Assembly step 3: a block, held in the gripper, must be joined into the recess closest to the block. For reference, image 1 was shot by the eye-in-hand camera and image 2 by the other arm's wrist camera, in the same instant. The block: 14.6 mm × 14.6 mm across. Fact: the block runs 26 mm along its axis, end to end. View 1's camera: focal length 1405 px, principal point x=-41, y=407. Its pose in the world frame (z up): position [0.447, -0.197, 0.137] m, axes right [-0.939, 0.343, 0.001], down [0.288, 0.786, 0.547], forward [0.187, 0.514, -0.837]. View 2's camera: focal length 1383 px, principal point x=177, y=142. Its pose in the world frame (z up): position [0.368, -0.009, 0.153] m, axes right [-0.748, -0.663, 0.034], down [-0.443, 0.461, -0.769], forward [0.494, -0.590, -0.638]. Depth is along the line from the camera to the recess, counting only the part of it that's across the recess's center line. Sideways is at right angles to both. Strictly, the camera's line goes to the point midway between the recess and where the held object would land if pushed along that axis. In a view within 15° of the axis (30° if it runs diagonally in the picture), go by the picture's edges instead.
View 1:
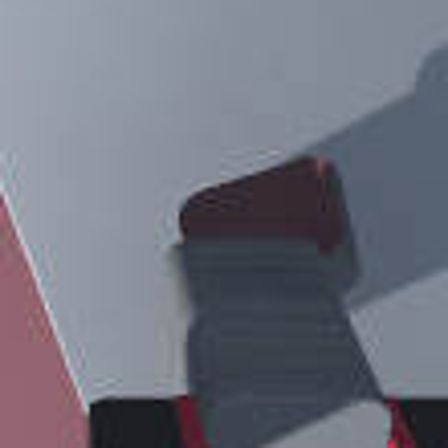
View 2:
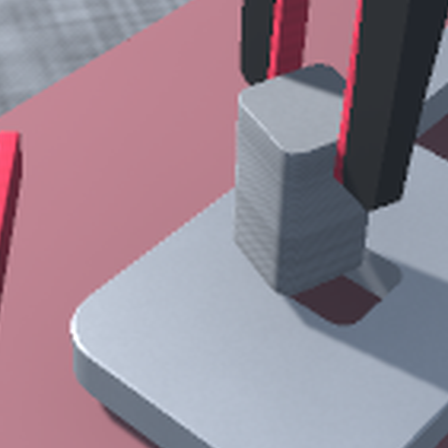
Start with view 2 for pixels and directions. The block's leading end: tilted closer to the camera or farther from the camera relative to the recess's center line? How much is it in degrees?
2° farther
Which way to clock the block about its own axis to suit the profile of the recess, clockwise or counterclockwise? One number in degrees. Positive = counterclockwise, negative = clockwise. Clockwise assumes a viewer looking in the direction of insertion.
20
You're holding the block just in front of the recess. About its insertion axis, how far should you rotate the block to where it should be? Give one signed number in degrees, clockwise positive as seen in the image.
-20°
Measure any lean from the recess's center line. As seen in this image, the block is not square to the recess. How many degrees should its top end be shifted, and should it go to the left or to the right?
2 degrees, to the right
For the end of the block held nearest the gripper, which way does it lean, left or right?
left
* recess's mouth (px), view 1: x=270, y=244
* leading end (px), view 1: x=235, y=304
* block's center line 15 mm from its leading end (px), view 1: x=266, y=395
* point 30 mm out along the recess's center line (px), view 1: x=341, y=417
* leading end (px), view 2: x=297, y=248
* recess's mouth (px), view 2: x=334, y=274
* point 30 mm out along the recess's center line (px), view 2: x=359, y=108
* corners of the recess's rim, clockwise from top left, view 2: x=256, y=276, x=323, y=221, x=410, y=273, x=346, y=332
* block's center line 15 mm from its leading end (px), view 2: x=304, y=169
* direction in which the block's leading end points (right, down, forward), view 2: [0.00, 0.75, 0.66]
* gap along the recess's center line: 4 mm
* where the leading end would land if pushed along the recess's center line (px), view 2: x=295, y=268
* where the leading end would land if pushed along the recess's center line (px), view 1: x=229, y=284
